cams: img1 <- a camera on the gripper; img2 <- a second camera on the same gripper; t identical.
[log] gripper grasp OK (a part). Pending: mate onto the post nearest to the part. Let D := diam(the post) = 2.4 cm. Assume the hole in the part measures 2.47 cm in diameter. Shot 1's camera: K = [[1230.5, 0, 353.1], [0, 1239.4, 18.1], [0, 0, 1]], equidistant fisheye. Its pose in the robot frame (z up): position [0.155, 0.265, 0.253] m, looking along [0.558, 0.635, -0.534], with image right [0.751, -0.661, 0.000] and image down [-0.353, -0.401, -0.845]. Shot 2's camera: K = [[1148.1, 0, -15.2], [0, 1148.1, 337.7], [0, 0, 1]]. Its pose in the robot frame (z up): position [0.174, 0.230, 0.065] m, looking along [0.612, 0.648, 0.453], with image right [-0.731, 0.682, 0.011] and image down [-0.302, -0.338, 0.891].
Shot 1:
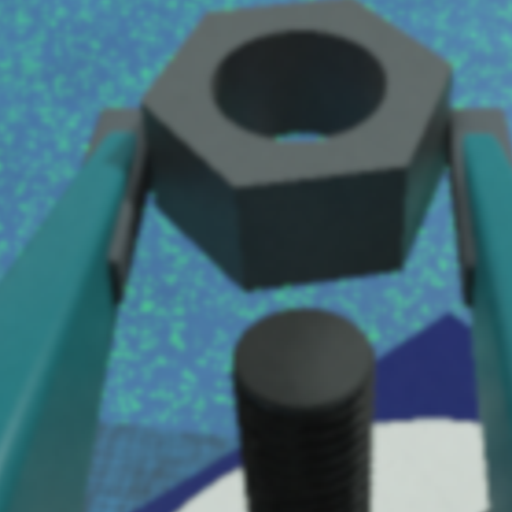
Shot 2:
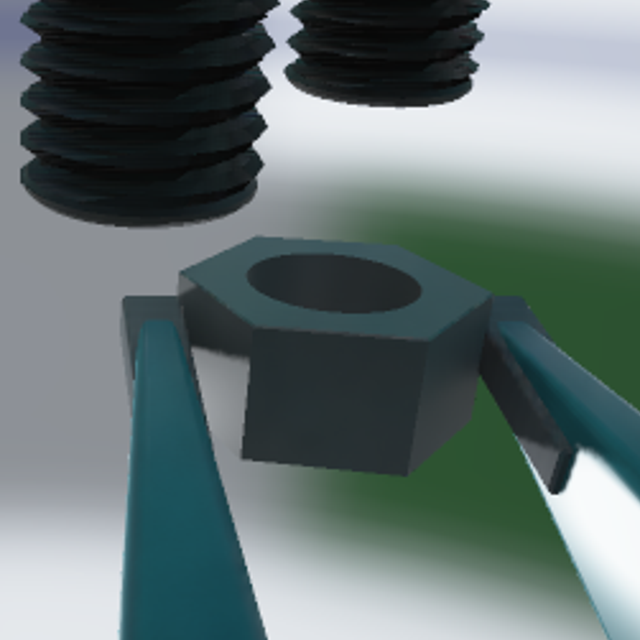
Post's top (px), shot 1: (302, 354)
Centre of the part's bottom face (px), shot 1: (301, 189)
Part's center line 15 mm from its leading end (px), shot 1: (299, 112)
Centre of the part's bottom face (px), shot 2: (332, 281)
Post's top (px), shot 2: (376, 84)
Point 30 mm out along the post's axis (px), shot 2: (346, 295)
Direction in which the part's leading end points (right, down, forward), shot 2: [0.00, -0.92, -0.40]
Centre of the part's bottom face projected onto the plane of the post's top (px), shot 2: (360, 74)
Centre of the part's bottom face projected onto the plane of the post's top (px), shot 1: (306, 330)
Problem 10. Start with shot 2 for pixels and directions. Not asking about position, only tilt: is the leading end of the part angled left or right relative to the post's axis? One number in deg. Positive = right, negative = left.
-1
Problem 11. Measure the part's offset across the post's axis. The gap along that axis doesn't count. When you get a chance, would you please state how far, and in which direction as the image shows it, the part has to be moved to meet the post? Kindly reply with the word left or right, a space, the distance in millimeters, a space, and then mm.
right 2.1 mm
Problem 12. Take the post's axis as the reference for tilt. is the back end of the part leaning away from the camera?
no
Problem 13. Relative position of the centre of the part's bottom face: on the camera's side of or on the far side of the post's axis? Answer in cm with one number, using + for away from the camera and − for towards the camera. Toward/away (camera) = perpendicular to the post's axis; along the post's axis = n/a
0.51
